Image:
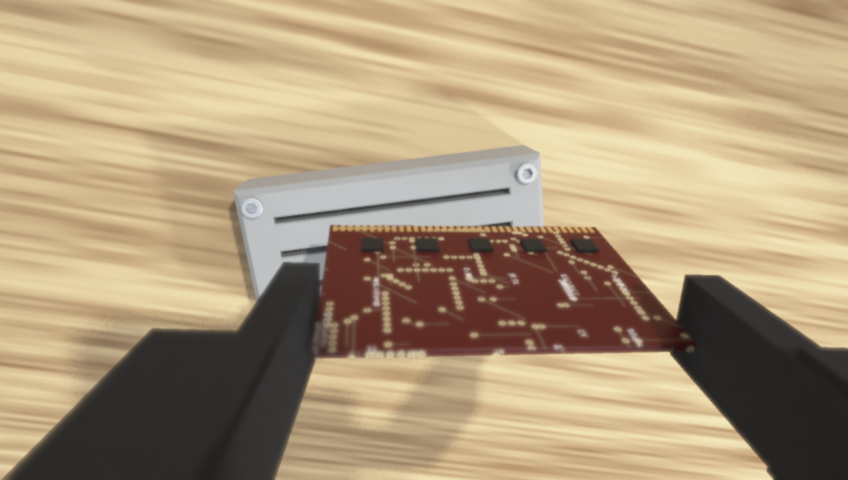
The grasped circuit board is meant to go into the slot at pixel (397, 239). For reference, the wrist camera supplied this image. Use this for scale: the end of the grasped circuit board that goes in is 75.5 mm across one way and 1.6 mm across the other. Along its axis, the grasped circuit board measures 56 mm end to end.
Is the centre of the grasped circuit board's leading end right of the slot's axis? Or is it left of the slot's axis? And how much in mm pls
right, 21 mm

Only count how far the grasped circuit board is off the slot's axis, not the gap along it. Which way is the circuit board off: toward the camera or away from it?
Toward the camera, 4 mm.

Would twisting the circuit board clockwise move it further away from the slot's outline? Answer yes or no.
Yes

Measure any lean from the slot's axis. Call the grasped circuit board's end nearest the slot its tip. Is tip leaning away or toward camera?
toward

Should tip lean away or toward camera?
away

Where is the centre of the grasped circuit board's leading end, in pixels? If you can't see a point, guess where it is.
(465, 228)

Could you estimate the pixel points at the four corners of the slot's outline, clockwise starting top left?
(283, 251), (507, 222), (507, 228), (285, 257)

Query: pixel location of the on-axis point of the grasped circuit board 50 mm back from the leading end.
(505, 333)

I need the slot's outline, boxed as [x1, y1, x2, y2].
[283, 222, 507, 257]

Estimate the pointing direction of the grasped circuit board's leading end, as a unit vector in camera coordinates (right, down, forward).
[-0.09, -0.44, 0.89]

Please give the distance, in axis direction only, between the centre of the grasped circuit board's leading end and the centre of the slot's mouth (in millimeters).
24 mm

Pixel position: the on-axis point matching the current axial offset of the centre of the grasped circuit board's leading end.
(399, 263)

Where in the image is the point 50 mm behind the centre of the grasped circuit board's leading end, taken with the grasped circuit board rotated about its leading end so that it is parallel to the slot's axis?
(503, 295)

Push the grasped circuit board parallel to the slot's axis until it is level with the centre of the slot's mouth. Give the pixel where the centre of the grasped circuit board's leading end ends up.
(454, 208)
